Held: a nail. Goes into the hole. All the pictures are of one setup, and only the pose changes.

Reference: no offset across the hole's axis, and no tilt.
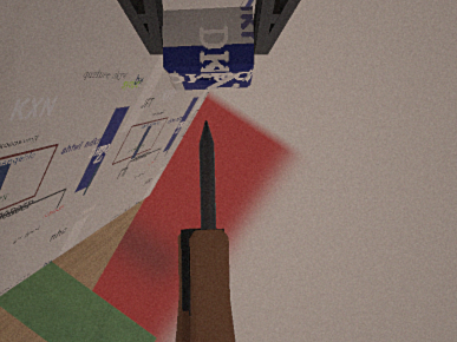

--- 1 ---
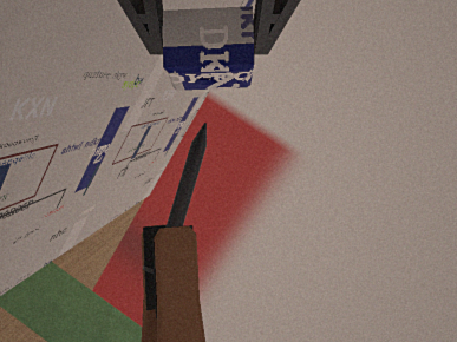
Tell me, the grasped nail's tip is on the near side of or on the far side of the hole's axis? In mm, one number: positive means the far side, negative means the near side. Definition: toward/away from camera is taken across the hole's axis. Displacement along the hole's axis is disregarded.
-1.2
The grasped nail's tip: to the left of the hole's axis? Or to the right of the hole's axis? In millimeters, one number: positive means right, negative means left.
-0.2
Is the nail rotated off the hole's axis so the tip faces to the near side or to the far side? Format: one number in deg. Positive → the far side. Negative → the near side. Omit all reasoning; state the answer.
6.8
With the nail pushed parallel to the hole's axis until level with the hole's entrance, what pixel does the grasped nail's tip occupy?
(204, 80)
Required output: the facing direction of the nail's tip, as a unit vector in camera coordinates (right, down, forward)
[0.28, -0.95, 0.15]

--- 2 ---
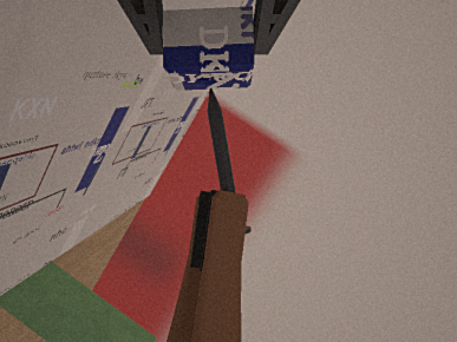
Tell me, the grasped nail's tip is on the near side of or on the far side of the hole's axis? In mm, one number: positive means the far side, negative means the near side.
1.7
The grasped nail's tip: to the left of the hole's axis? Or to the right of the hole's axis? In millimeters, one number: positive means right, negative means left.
1.4
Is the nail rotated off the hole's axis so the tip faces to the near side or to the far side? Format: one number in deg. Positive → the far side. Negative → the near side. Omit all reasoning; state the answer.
-6.5
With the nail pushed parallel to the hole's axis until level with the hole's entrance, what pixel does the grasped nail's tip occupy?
(210, 83)
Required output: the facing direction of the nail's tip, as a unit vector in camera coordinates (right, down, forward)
[-0.17, -0.98, -0.07]

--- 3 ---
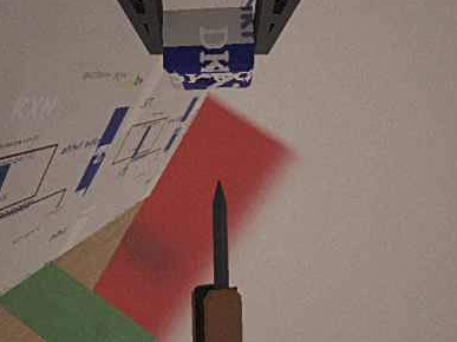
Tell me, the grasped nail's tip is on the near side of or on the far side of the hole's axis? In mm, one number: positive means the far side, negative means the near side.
3.1
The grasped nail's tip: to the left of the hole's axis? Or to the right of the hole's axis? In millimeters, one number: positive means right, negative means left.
3.2
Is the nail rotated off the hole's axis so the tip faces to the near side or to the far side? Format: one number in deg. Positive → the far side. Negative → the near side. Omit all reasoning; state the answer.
0.0
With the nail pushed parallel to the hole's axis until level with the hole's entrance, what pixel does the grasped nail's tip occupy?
(216, 84)
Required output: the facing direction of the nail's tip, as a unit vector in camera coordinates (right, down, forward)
[-0.02, -1.00, 0.04]

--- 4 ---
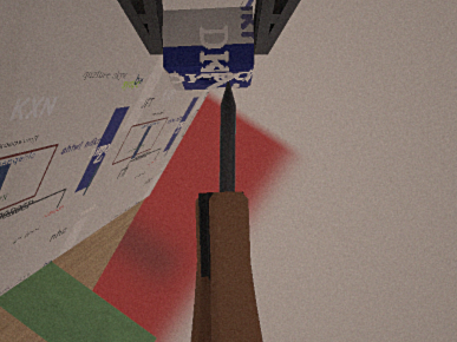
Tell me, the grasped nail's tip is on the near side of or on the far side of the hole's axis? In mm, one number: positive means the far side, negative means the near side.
-3.2
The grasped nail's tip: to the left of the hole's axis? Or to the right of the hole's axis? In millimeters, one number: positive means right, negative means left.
6.3
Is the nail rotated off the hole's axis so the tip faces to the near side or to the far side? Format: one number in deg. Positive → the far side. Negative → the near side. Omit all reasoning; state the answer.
0.3
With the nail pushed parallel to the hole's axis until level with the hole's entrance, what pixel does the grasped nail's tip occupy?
(228, 76)
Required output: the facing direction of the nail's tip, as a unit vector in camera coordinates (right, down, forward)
[0.01, -1.00, 0.05]

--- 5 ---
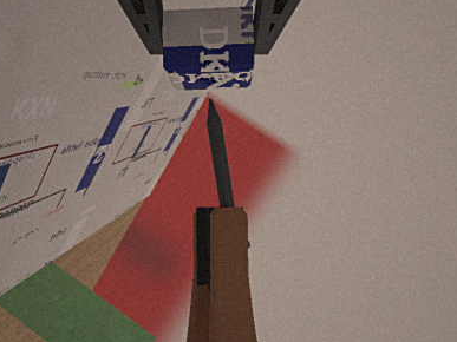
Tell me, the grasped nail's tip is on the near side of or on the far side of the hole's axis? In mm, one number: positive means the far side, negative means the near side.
-2.6
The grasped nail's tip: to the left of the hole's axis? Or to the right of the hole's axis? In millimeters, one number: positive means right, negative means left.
1.3
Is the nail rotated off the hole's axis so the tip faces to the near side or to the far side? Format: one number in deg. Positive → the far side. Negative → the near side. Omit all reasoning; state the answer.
-8.9
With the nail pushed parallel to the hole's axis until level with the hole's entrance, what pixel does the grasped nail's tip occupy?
(209, 78)
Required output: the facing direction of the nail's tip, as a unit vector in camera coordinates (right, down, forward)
[-0.16, -0.98, -0.11]

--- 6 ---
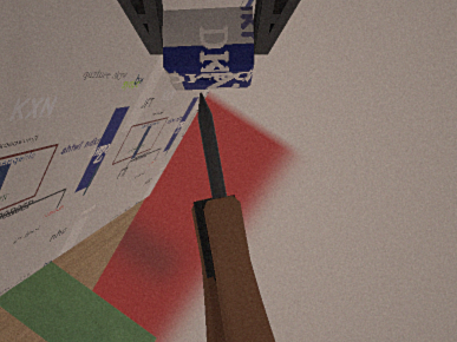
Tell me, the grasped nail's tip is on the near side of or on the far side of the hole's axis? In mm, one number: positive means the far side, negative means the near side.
1.1
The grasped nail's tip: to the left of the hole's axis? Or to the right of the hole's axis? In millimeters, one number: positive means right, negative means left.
-1.3
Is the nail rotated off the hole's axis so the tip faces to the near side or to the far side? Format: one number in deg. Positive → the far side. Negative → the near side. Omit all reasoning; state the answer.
-4.6
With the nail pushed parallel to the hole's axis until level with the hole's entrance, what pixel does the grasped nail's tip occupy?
(200, 82)
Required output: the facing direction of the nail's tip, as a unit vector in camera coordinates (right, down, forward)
[-0.18, -0.98, -0.04]

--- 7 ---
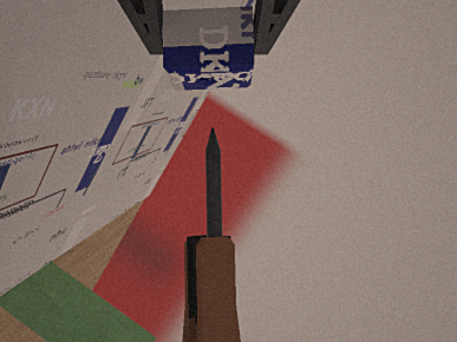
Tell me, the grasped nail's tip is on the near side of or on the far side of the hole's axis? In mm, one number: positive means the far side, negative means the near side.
-0.1
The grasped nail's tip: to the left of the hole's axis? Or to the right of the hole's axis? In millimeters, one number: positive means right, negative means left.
1.7
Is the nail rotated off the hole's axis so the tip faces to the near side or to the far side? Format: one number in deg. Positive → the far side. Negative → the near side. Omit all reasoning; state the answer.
-0.6
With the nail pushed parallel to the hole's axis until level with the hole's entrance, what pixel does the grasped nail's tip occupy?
(211, 81)
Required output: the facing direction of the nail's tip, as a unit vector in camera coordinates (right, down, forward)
[-0.02, -1.00, 0.03]
